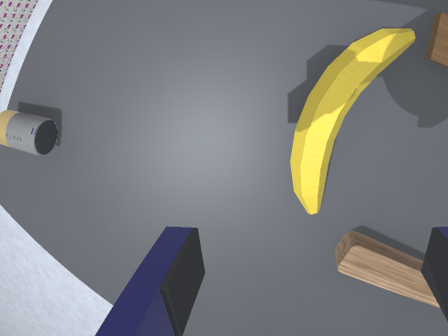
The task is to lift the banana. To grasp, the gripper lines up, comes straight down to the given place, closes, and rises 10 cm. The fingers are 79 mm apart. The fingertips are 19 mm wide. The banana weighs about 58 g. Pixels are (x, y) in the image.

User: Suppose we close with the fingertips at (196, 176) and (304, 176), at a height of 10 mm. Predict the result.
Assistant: A finger hits the banana on the way in.
